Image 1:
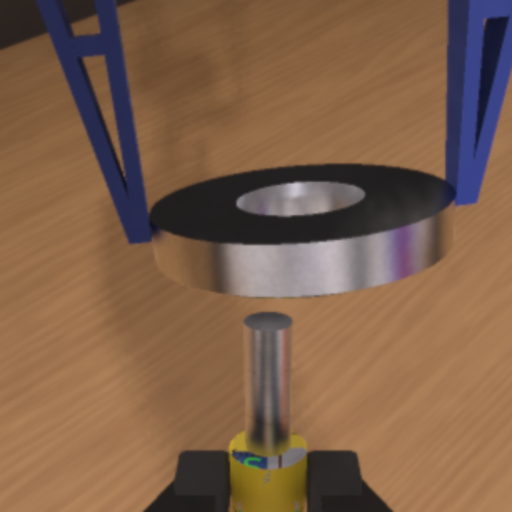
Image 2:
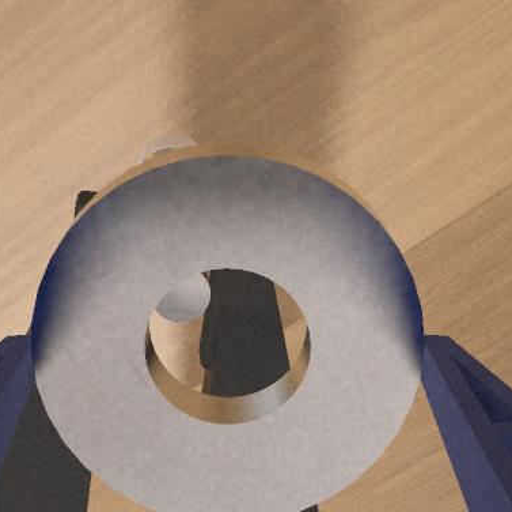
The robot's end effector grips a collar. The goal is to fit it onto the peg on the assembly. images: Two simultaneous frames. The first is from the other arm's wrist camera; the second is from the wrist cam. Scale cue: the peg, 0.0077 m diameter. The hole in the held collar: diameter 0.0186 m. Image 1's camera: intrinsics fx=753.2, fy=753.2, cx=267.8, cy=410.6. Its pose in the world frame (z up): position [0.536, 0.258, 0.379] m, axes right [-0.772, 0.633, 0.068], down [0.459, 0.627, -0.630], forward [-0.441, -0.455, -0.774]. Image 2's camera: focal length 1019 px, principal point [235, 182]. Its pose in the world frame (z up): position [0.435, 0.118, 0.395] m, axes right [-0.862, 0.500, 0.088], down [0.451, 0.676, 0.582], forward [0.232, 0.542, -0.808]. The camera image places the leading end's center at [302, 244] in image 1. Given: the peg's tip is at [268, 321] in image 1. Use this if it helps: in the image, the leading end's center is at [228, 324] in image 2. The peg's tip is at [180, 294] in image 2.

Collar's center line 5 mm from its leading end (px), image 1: [300, 211]
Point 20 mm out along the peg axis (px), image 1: [268, 191]
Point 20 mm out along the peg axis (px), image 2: [185, 360]
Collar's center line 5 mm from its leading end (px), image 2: [227, 341]
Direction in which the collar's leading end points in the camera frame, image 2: [0.00, -0.24, 0.97]
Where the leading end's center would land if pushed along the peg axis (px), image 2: [221, 289]
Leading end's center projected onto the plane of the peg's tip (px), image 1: [301, 317]
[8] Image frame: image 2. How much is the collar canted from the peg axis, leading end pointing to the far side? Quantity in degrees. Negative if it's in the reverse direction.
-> 2
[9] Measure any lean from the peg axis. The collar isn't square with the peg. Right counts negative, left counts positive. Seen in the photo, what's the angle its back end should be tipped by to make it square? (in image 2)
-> -4°
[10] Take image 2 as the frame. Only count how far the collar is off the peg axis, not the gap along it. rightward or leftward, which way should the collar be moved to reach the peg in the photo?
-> leftward
